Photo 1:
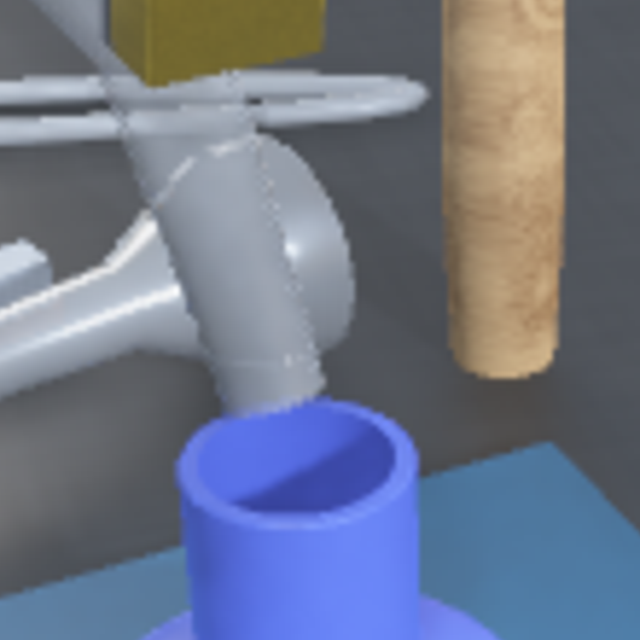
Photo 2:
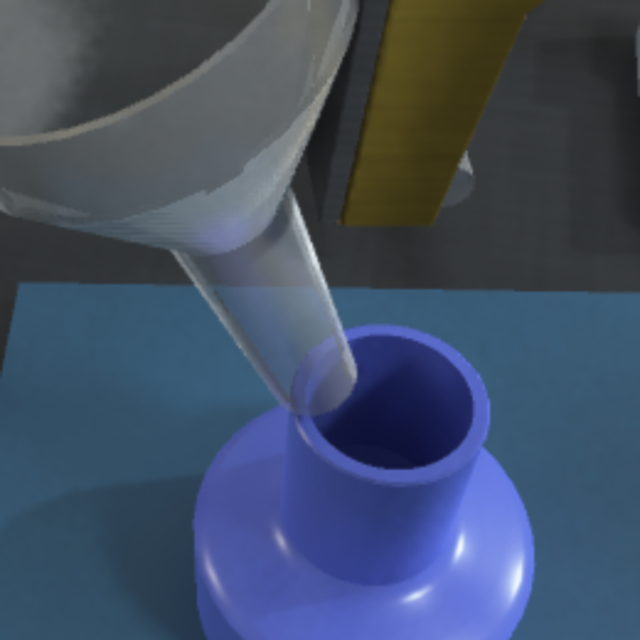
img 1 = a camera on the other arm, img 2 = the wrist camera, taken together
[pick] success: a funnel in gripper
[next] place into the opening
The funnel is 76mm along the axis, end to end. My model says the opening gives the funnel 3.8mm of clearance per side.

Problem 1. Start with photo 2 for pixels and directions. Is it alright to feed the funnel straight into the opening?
Not yet. Swing the funnel's upper end 16 deg right and 11 deg away from the camera, pivoting on its leading end. Move the funnel 10.5 mm right. Then slide it straight in.
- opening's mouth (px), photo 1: (296, 459)
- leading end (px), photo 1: (275, 396)
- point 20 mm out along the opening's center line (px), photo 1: (287, 304)
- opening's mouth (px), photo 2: (389, 399)
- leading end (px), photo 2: (313, 376)
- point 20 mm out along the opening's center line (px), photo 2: (409, 305)
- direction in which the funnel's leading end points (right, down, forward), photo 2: [0.39, 0.48, 0.79]
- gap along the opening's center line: 2.1 mm
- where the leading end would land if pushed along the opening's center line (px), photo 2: (312, 385)
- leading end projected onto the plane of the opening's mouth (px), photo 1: (276, 412)
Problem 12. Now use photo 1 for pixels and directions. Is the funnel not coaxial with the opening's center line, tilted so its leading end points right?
yes
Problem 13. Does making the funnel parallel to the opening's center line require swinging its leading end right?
no
